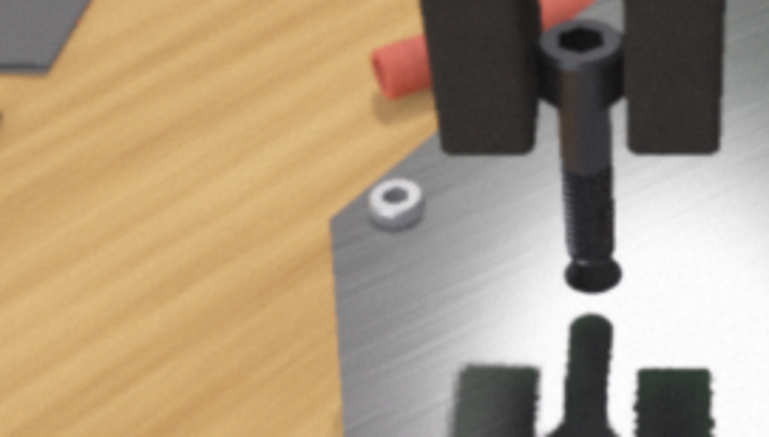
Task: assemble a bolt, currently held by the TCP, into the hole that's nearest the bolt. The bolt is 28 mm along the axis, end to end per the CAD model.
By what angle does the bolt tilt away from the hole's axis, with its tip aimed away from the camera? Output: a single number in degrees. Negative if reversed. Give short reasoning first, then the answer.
If it were straight, the bolt would be seen about 47° from end-on
It's seen about 49° from end-on
Its tail end leans 49 - 47 = 2° away from the camera, so its tip points toward the camera
So: -2
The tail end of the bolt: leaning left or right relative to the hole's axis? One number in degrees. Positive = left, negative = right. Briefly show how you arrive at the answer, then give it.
Tip at [591, 250]
20 mm back along its center line: [583, 105]
If it were straight, that would be at [583, 110]
The difference has a component of 0.4 px right
At about 9.57 px/mm, that's 0.4 / 9.57 = 0.0 mm
Its tail end leans asin(0.0 / 20) = 0° that way
So: 0
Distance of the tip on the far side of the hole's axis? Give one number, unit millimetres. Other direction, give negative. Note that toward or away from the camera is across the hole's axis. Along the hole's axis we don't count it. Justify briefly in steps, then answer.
Tip at [591, 250], hole at [593, 274]
Gap along the axis ≈ 7.0 mm
Pushed straight in, it lands at [593, 293]
Its miss has a component of 18.9 px toward the camera
Scale that way ≈ 5.9 px/mm
Offset = 18.9 / 5.9 = 3.2 mm
So: -3.2
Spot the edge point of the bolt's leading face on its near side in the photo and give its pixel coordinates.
[592, 266]
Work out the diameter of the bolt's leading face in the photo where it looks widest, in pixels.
50 px
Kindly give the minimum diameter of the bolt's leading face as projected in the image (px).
33 px
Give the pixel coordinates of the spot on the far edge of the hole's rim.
[592, 252]
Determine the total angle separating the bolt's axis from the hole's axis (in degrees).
2°
